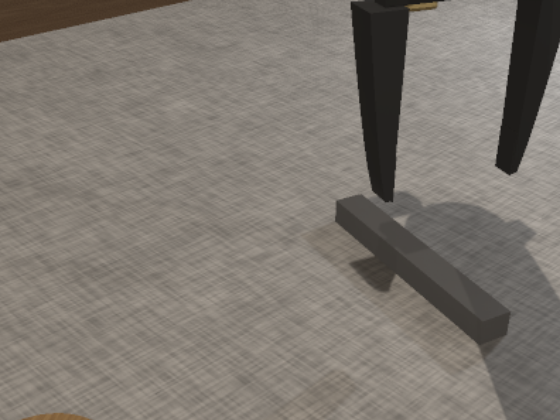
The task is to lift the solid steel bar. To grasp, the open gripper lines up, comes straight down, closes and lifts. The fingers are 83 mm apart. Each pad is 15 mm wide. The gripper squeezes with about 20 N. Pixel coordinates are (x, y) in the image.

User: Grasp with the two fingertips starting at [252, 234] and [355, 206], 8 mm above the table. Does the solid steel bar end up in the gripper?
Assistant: No.
